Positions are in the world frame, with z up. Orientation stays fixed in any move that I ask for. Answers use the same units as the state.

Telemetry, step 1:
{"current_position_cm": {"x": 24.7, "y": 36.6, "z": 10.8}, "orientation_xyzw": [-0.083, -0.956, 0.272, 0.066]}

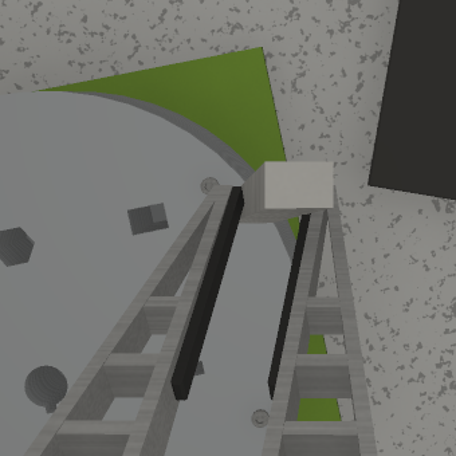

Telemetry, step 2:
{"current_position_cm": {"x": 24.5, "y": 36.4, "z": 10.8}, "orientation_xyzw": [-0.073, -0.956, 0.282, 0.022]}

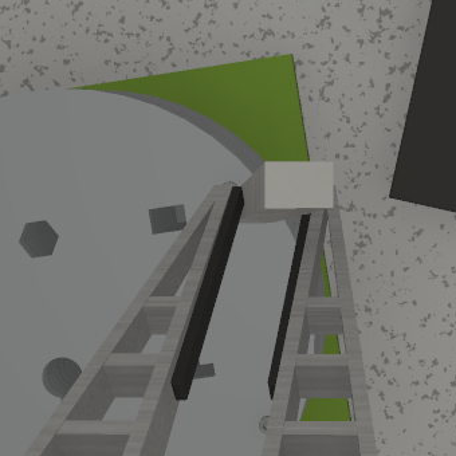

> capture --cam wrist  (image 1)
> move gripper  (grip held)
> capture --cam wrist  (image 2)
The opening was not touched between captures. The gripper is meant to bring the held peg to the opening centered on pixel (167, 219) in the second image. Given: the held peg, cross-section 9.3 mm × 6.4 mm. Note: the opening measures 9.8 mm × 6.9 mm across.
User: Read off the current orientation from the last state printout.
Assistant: [-0.073, -0.956, 0.282, 0.022]
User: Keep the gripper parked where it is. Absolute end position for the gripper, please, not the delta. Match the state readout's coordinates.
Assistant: {"x": 24.5, "y": 36.4, "z": 10.8}
